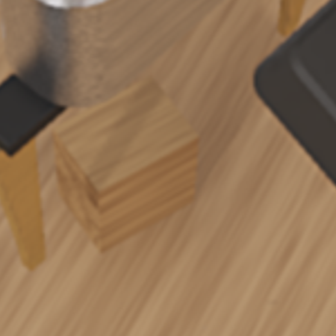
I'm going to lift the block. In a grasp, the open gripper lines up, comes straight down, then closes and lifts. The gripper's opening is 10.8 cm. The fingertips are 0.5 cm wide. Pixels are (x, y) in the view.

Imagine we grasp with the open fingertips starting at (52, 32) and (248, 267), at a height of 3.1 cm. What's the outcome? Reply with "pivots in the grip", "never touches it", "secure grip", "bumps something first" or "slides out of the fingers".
secure grip
